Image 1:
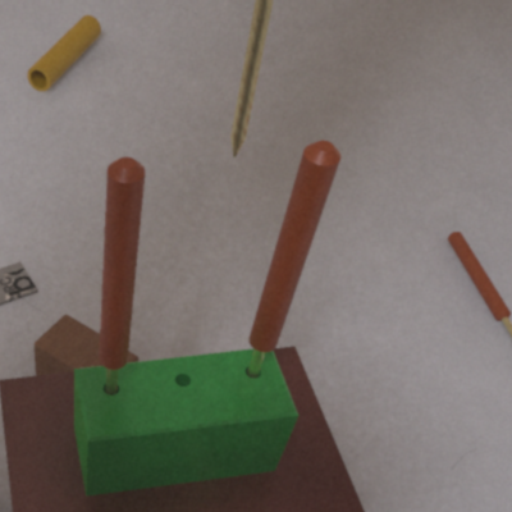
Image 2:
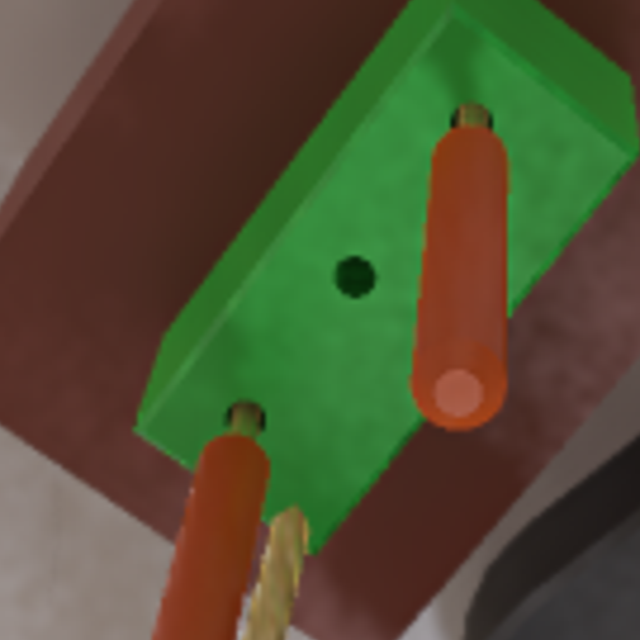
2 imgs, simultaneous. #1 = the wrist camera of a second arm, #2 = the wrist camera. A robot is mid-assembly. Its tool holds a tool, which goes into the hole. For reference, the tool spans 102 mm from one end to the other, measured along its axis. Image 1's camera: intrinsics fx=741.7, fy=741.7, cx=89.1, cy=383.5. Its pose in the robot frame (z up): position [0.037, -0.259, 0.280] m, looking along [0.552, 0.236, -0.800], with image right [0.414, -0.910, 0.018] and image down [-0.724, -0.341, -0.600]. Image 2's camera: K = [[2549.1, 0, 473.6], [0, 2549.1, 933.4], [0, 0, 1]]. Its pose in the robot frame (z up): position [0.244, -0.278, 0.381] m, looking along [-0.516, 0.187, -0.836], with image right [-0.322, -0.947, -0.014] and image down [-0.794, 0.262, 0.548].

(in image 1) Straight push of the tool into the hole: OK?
Not yet. Move the tool 1.5 mm to the left and 4.7 mm toward the viewer. Then push it straight in.
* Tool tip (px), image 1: (234, 157)
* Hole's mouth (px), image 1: (183, 380)
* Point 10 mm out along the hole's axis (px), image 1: (187, 357)
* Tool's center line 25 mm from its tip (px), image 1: (257, 38)
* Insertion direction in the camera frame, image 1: [-0.02, 0.60, 0.80]
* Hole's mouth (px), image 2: (355, 277)
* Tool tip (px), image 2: (295, 506)
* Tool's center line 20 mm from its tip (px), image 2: (270, 611)
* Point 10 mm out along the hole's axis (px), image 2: (349, 309)
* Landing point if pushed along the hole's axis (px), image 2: (344, 232)
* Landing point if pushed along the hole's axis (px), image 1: (190, 368)
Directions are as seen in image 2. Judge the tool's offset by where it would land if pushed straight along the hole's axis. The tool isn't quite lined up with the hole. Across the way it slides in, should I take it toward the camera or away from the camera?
away
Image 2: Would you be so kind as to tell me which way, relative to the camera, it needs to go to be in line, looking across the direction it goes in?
Away from the camera
